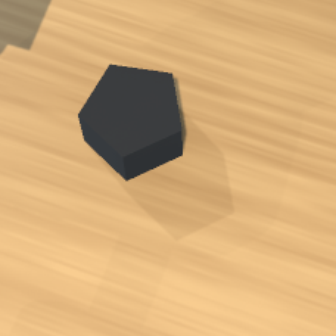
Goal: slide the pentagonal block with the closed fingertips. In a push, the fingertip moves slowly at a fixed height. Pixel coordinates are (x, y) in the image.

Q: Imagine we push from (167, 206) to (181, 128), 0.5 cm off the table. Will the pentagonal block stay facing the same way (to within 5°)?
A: No.

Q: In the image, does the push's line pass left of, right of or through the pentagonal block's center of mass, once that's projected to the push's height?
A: Right of it

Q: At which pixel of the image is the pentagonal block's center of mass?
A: (134, 120)

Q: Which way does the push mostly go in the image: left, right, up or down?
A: up
